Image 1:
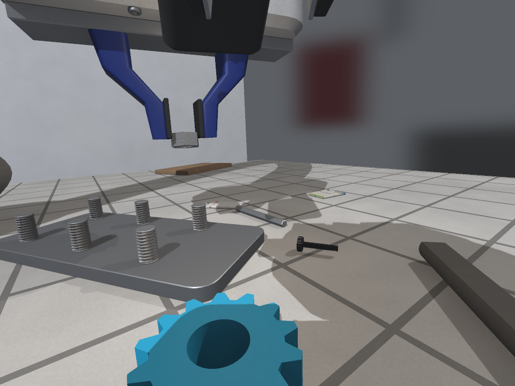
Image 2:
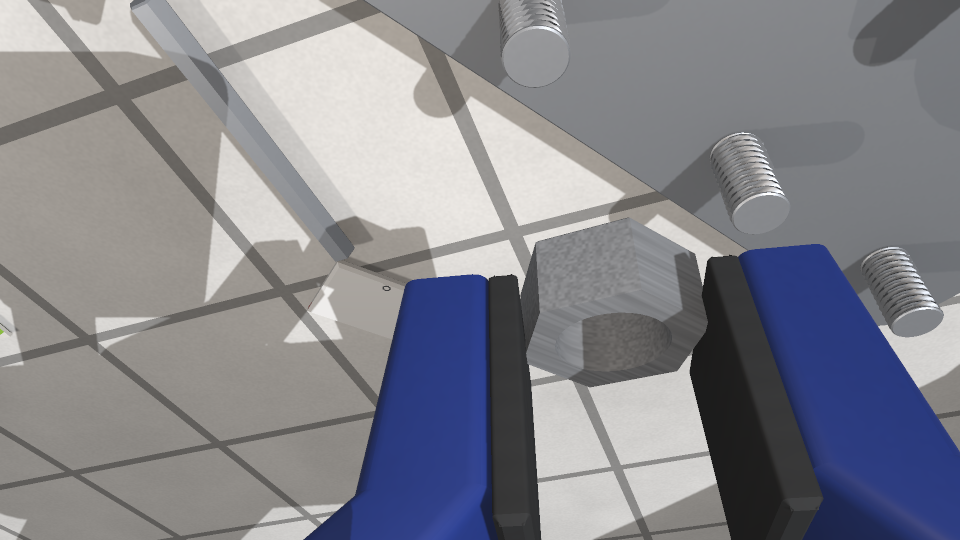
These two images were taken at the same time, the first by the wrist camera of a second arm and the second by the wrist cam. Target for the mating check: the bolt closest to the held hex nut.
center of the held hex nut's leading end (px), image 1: [185, 147]
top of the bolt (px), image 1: [198, 204]
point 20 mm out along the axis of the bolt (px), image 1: [195, 167]
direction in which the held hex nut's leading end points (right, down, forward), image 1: [0.06, 0.99, 0.08]
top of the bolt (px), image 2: [536, 58]
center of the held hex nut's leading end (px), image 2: [603, 272]
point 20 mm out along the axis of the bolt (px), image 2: [549, 173]
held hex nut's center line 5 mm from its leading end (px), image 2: [610, 324]
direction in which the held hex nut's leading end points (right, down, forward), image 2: [0.00, -0.80, 0.59]
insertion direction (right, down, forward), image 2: [0.00, -0.73, 0.68]
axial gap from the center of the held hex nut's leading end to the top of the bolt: 30.9 mm
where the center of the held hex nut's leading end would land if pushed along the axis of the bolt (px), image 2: [569, 71]
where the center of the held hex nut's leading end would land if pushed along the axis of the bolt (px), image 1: [191, 204]
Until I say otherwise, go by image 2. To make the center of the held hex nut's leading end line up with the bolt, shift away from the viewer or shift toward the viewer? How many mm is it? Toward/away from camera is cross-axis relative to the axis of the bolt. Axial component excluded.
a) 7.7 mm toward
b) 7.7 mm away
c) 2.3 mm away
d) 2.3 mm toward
d
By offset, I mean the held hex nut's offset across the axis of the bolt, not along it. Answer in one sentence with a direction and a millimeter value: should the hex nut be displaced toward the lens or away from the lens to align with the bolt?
It should be displaced 2.3 mm toward the lens.
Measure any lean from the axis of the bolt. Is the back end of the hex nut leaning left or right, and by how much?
Left, 2°
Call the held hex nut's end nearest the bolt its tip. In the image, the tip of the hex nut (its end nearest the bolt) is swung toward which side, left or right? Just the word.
right
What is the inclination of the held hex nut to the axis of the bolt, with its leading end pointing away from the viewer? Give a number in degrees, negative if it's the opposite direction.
-6
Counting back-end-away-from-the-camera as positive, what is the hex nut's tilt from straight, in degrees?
6 degrees
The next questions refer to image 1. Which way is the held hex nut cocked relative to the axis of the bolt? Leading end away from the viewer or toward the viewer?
toward
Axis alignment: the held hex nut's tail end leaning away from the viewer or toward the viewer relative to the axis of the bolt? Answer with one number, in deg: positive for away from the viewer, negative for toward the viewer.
7
